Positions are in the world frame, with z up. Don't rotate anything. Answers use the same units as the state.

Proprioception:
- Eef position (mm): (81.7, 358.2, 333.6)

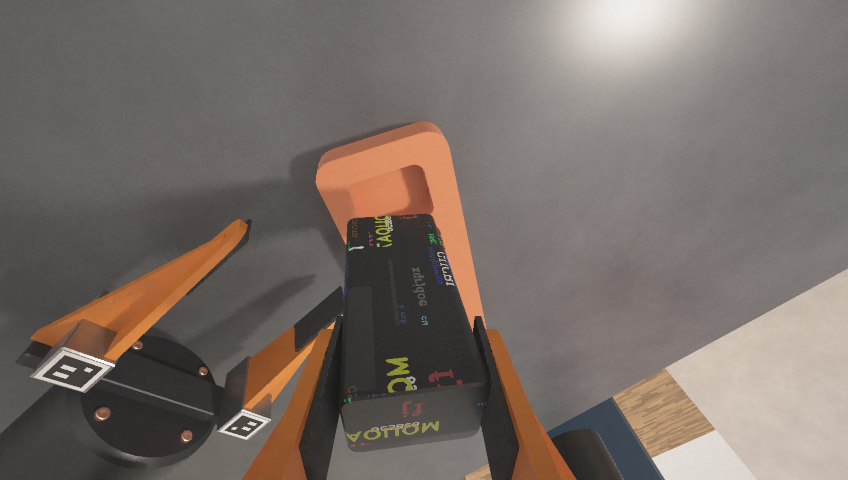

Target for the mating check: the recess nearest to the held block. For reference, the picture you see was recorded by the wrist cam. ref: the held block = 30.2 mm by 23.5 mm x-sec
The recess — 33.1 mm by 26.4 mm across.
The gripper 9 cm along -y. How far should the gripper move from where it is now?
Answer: (0.0, -90.0, 0.0)
